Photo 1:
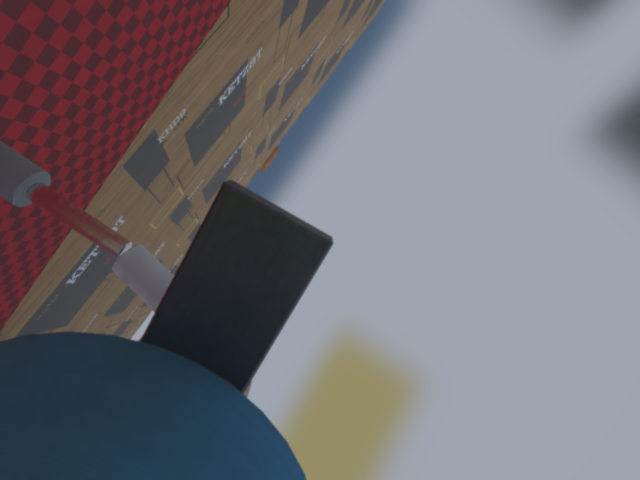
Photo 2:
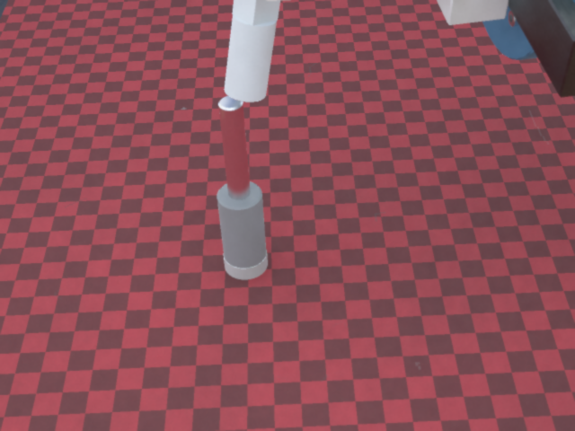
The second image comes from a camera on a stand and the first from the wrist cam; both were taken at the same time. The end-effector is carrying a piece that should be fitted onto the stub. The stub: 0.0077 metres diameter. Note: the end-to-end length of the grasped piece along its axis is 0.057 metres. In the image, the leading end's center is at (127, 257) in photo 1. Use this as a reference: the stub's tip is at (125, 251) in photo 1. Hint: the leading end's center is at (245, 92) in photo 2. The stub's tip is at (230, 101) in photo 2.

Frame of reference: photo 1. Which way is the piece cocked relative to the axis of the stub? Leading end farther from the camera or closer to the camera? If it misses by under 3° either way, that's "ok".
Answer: Farther
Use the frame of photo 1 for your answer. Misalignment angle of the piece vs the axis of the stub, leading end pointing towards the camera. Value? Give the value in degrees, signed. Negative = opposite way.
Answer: -8
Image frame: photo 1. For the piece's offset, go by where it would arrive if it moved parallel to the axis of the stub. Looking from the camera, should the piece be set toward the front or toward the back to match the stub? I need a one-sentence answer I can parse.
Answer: It should be set toward the back.
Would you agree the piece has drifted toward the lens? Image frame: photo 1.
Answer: Yes
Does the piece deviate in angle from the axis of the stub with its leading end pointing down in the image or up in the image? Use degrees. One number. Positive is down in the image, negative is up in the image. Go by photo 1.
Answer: -10
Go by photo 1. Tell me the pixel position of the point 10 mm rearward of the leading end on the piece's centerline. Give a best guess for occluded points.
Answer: (147, 277)
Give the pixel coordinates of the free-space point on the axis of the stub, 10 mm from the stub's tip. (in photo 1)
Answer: (148, 266)
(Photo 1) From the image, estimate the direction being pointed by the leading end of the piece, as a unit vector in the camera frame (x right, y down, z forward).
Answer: [-0.73, -0.68, 0.07]
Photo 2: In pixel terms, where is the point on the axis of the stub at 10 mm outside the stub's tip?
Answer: (227, 74)
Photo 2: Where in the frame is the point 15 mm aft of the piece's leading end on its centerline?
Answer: (250, 48)
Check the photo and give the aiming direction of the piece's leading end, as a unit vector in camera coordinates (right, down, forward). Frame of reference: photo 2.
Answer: [-0.15, 0.81, 0.57]
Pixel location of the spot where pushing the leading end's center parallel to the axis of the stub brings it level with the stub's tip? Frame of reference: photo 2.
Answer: (245, 101)
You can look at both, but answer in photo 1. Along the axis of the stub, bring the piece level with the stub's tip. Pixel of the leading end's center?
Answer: (119, 252)
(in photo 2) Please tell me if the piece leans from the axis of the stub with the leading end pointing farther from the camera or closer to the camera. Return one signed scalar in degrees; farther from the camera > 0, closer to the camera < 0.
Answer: -6
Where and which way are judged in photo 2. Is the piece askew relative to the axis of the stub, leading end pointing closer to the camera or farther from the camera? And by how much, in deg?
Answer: 6° closer
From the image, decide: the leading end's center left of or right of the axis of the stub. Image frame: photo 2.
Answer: Right
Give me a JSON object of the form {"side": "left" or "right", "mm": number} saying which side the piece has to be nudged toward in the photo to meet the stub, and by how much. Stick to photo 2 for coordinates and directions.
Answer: {"side": "left", "mm": 4.8}
